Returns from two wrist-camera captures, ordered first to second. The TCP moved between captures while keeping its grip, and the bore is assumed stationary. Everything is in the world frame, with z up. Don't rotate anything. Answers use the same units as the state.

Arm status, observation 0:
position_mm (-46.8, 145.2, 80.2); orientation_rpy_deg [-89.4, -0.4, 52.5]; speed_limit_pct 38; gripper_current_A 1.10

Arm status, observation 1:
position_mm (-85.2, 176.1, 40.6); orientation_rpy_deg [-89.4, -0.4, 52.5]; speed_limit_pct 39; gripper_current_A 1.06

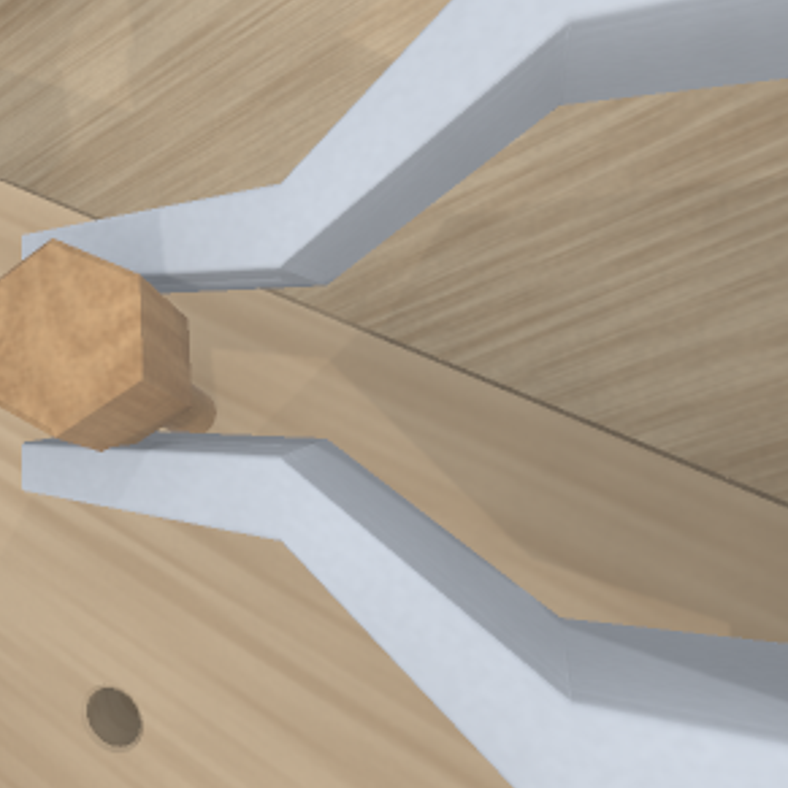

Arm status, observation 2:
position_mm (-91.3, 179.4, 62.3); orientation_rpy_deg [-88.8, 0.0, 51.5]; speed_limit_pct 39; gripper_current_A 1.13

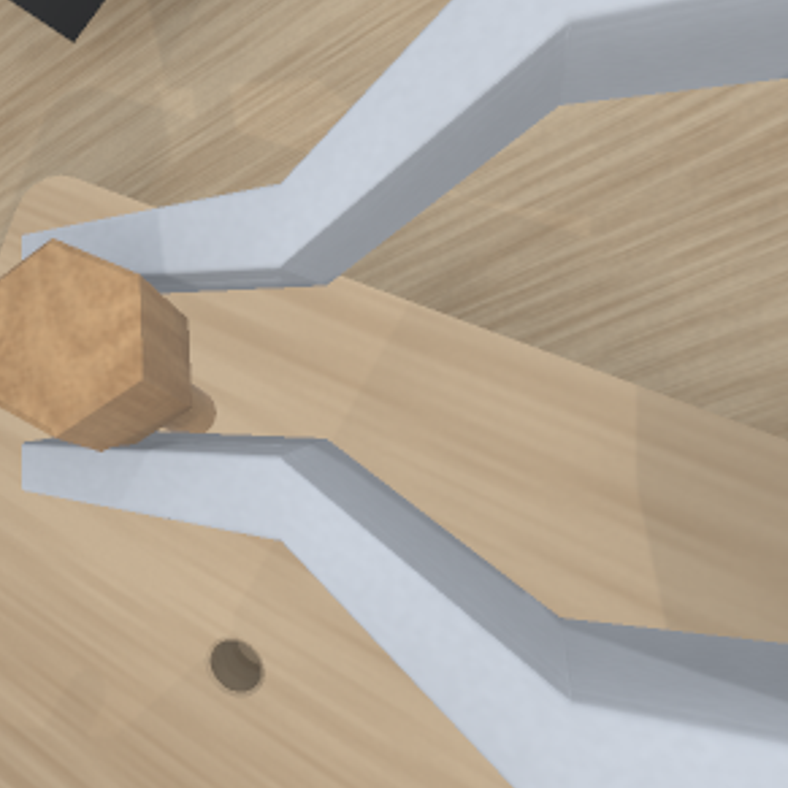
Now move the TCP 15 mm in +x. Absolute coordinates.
(-76.3, 179.4, 62.3)
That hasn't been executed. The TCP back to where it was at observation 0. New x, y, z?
(-46.8, 145.2, 80.2)
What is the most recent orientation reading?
[-88.8, 0.0, 51.5]
